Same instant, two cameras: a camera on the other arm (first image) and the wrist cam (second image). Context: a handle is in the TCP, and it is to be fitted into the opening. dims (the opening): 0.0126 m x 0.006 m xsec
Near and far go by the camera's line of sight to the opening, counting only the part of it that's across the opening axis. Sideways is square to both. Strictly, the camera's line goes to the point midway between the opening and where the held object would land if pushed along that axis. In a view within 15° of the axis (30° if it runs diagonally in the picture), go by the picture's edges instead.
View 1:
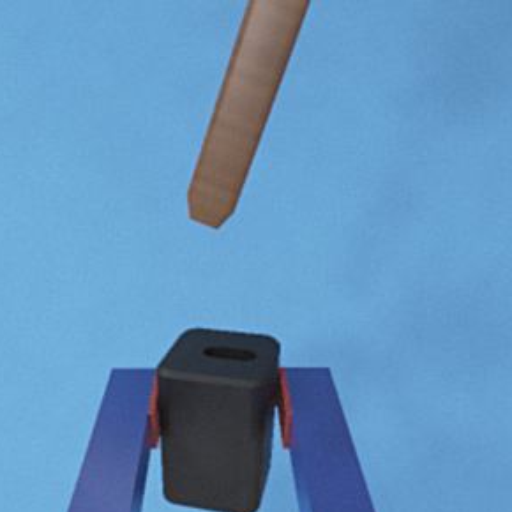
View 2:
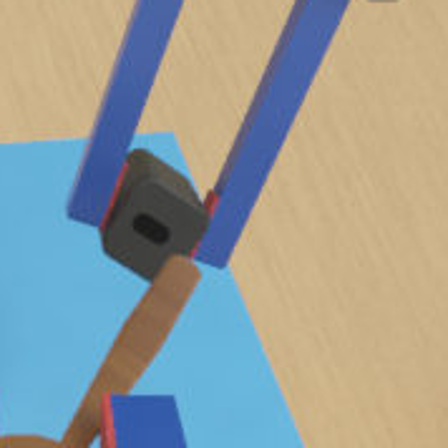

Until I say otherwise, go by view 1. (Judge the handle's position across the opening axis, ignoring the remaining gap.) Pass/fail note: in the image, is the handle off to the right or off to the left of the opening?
Off to the left
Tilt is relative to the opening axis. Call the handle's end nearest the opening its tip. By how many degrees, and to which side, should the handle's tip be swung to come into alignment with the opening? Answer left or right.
19.7 degrees, right
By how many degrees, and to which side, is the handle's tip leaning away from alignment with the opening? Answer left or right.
19.7 degrees, left
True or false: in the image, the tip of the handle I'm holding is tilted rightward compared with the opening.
False
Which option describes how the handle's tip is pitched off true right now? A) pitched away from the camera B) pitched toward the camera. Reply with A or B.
B
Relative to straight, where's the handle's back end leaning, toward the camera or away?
It's leaning away from the camera.
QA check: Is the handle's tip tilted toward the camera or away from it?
The tip is tilted 5.4° toward the camera.
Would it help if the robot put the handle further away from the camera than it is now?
Yes
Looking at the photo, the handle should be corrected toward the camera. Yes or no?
No
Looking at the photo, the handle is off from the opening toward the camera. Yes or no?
Yes
